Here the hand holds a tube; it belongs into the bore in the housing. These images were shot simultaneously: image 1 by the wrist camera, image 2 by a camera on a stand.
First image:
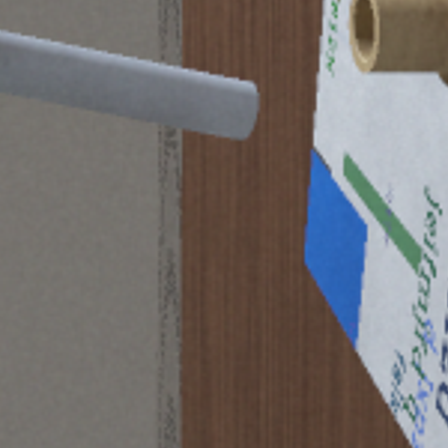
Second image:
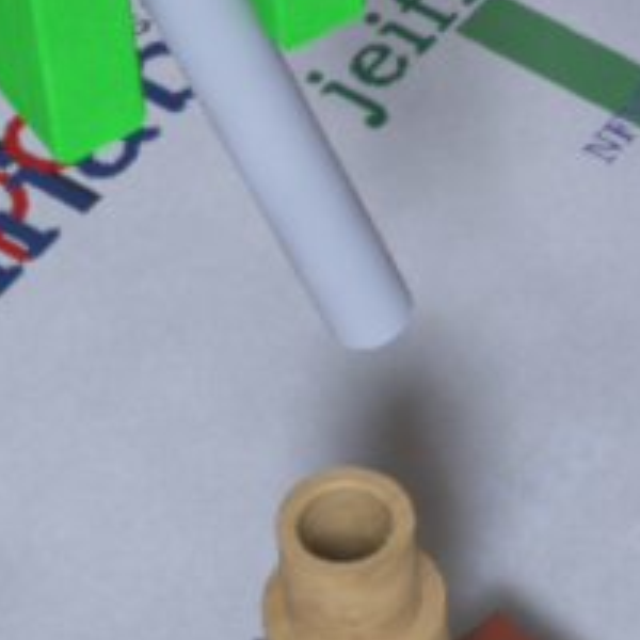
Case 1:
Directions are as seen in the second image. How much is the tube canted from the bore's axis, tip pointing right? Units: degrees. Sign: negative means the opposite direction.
13

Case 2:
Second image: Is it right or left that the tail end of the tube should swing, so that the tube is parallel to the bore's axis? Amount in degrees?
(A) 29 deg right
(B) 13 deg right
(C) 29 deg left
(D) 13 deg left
B

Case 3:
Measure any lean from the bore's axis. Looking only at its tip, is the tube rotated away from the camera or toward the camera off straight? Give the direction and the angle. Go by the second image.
Away from the camera, 7°

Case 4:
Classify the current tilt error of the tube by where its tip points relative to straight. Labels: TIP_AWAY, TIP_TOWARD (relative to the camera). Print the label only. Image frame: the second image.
TIP_AWAY

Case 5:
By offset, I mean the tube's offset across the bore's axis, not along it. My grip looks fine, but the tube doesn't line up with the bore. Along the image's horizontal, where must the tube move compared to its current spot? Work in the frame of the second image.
To the left of it.

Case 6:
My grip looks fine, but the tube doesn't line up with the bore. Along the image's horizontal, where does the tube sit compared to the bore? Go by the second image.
To the right of it.

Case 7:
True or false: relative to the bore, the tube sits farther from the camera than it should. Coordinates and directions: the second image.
True

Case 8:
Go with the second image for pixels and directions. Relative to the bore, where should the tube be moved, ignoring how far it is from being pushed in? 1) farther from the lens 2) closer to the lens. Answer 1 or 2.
2
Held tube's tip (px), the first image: [245, 111]
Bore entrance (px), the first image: [363, 27]
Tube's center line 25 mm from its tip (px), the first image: [54, 72]
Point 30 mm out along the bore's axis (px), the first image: [124, 27]
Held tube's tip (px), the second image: [368, 310]
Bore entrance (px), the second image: [344, 522]
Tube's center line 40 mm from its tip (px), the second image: [220, 41]
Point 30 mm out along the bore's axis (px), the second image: [318, 289]
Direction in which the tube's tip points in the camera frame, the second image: [0.23, 0.45, 0.86]
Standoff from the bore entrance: 15 mm
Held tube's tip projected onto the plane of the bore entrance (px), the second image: [380, 425]
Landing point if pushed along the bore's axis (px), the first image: [366, 111]

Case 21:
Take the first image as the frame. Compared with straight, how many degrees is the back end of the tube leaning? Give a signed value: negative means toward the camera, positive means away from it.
-10°

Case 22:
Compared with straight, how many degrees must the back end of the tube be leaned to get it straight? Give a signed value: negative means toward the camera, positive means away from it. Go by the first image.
+10°
